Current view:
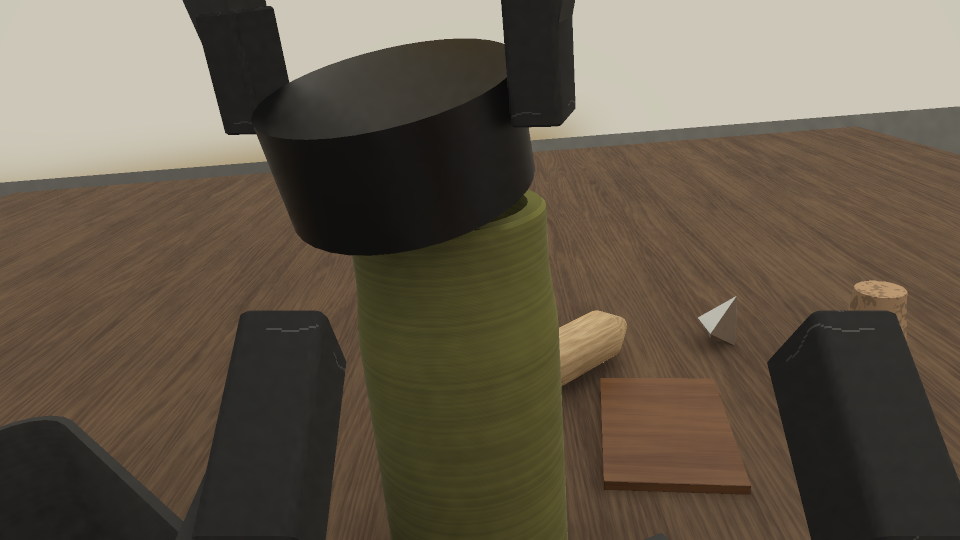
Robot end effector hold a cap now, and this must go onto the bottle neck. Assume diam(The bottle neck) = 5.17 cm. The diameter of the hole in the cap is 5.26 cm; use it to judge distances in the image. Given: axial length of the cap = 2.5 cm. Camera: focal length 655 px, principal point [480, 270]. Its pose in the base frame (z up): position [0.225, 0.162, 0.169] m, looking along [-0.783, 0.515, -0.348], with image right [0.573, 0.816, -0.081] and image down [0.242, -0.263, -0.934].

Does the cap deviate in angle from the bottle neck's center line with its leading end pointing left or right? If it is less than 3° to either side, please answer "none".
right
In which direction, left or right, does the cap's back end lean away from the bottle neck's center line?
left
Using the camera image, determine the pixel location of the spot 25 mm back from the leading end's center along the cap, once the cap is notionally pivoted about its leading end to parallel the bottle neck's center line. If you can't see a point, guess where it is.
[400, 76]
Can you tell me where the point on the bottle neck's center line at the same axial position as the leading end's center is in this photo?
[442, 171]
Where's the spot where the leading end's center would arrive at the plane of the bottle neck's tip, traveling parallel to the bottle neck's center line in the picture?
[418, 225]
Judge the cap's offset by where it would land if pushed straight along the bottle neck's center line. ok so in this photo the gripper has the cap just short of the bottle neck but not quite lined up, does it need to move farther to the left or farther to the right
farther to the right
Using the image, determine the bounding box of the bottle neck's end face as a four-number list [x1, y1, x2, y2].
[350, 183, 541, 235]
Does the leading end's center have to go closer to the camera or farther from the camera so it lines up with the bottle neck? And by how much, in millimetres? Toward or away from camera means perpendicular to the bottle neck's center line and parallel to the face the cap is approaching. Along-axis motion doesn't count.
farther, 15 mm
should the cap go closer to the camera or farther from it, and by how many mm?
farther from the camera, 15 mm
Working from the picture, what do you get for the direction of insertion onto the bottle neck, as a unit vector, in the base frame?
[0.00, 0.00, -1.00]
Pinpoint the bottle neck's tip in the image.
[446, 206]
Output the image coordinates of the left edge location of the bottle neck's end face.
[351, 216]
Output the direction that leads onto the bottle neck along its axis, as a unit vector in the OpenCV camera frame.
[0.08, 0.93, 0.35]
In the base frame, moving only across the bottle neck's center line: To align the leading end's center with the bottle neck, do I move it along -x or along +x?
-x
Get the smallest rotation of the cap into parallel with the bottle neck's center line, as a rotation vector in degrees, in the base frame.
[-13, -7, 0]
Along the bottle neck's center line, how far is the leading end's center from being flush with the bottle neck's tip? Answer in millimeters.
9 mm
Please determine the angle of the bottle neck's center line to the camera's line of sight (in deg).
75.4°
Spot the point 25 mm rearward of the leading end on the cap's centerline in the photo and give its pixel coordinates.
[384, 83]
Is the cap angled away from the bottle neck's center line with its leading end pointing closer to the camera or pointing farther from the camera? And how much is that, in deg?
farther, 12.5°
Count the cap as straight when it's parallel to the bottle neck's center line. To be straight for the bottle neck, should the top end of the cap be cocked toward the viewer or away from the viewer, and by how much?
Away from the viewer, 12.5°
